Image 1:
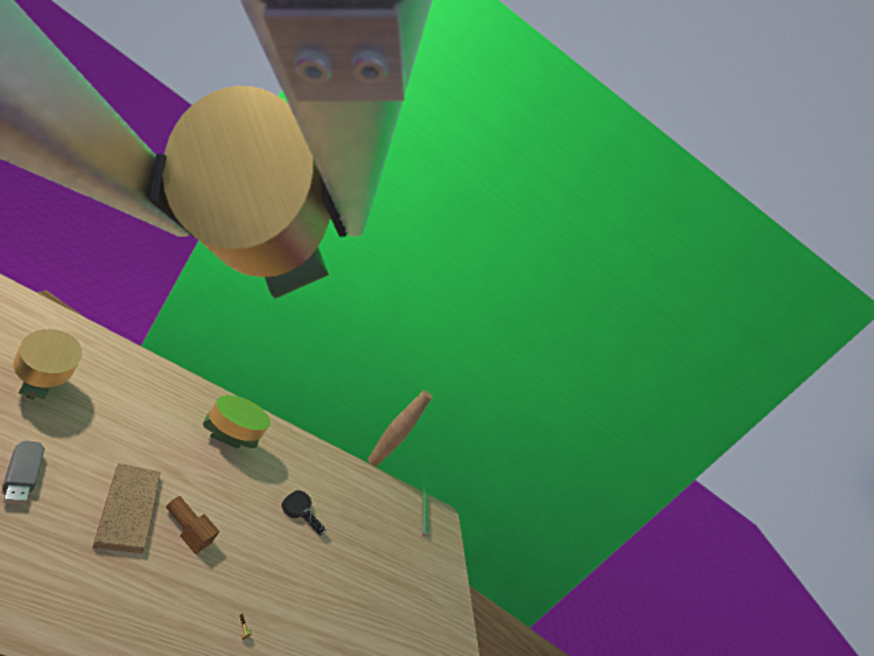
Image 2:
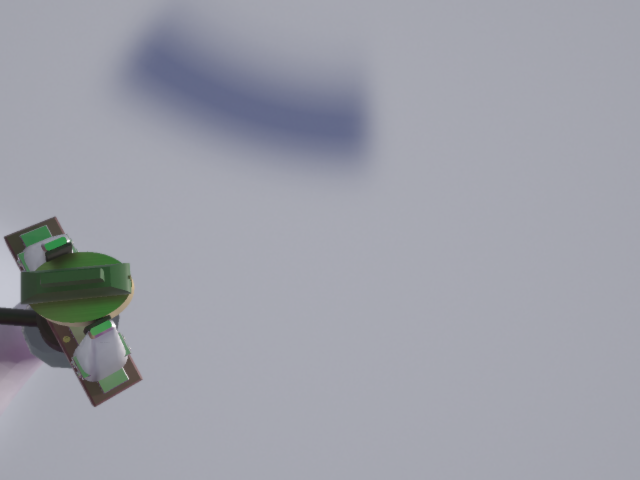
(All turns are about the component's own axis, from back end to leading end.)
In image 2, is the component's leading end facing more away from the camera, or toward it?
toward

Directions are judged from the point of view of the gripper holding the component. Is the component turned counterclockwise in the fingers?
yes

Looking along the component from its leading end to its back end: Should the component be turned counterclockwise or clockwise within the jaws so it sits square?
counterclockwise

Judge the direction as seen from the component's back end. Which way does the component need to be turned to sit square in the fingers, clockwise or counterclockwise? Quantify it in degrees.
23° clockwise
